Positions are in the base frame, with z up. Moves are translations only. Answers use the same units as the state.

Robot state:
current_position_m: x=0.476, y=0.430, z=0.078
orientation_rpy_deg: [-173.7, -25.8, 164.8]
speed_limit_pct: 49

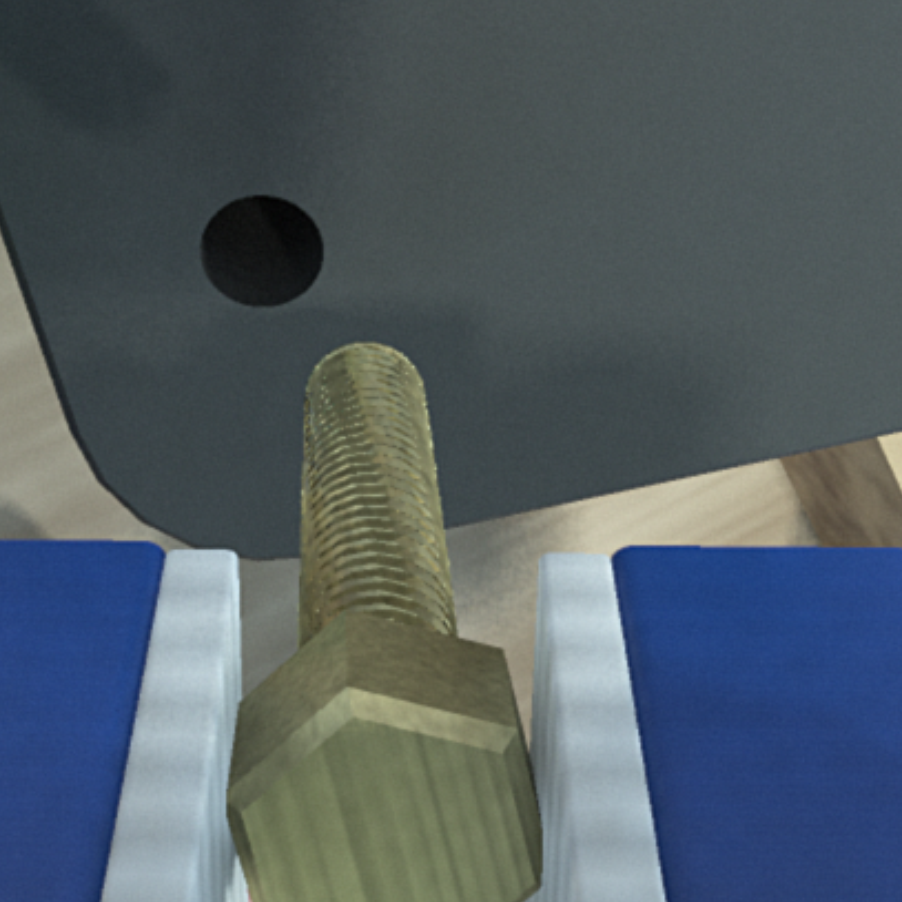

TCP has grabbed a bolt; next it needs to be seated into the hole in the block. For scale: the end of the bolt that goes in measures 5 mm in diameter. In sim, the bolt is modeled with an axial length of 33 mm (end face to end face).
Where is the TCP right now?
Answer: x=0.476, y=0.430, z=0.078
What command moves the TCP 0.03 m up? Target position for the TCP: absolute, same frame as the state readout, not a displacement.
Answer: x=0.476, y=0.430, z=0.108
